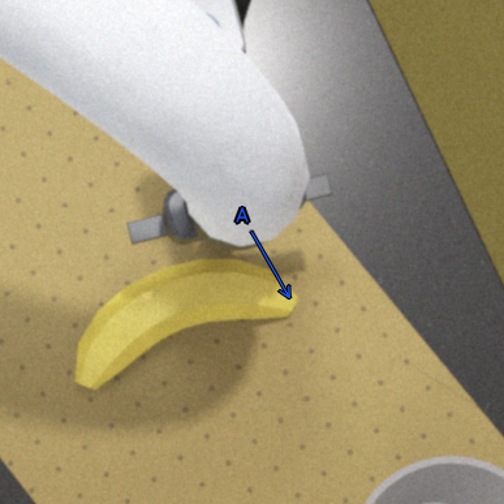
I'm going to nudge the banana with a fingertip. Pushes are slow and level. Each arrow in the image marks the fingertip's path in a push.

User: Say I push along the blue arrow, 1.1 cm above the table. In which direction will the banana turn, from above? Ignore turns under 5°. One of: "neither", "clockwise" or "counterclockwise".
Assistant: clockwise
